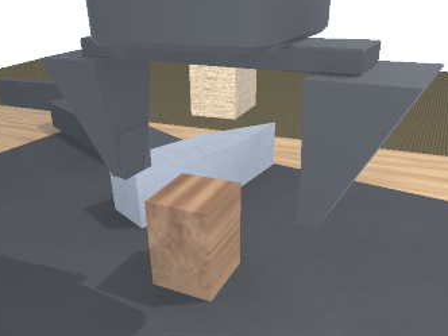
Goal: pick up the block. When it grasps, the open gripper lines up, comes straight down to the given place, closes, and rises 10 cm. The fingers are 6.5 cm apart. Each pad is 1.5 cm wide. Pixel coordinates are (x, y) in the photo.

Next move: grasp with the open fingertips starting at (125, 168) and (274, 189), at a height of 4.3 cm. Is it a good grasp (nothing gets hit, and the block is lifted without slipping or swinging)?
No
